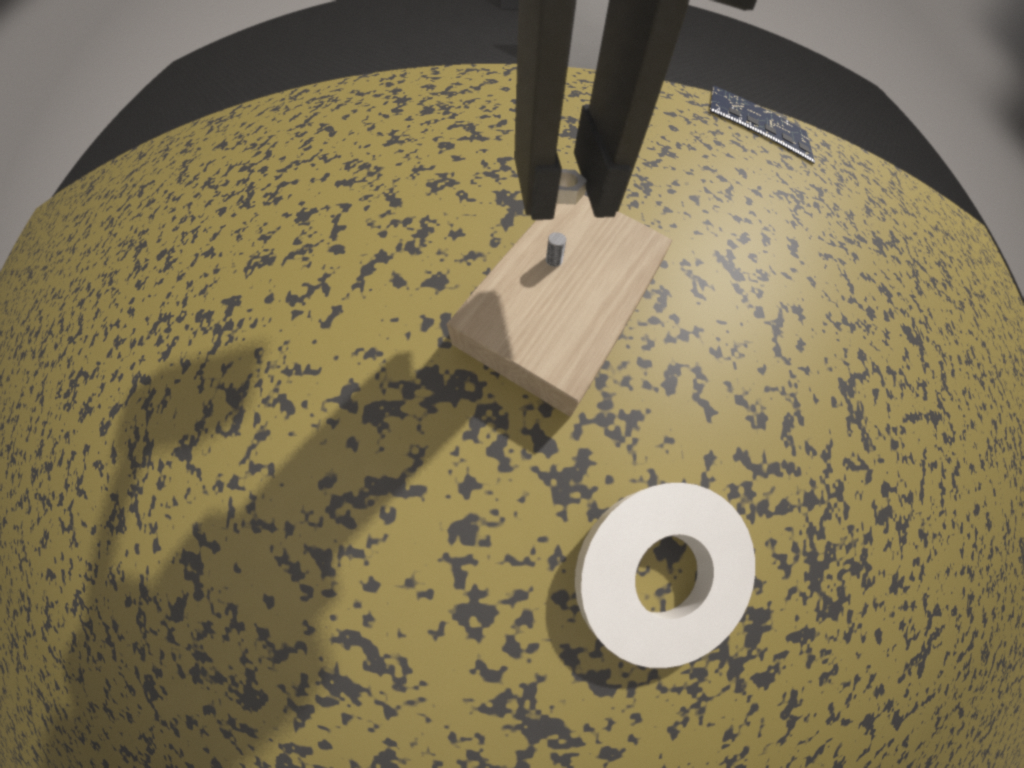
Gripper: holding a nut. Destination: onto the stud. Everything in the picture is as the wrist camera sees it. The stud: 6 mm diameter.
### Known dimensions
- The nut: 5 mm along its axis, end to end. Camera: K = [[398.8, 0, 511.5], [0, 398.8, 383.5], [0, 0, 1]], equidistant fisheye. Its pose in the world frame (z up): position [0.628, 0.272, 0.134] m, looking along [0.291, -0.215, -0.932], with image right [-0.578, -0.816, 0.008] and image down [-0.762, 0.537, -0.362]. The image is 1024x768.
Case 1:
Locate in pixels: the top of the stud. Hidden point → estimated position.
[557, 238]

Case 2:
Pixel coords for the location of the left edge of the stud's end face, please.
[548, 237]

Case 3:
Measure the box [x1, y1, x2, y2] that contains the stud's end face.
[548, 231, 566, 245]

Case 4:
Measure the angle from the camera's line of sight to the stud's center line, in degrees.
42.7°

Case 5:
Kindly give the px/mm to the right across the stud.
3.2

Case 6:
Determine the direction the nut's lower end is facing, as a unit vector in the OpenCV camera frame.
[0.02, 0.39, 0.92]

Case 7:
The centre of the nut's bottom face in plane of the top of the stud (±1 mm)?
no

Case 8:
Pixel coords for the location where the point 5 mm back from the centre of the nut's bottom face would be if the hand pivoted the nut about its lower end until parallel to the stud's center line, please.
[566, 180]

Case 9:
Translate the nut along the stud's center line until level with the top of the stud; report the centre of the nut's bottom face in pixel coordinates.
[557, 240]

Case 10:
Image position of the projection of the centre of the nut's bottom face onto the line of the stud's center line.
[564, 191]

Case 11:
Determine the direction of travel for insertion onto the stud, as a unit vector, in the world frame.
[0.00, 0.00, -1.00]

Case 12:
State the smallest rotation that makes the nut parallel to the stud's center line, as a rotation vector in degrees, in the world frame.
[0, -3, 0]

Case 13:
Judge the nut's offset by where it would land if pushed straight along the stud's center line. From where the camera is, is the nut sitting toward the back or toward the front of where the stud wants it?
front

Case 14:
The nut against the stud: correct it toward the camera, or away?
away

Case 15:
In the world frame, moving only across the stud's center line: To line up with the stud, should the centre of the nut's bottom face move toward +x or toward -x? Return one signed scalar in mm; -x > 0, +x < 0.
-1
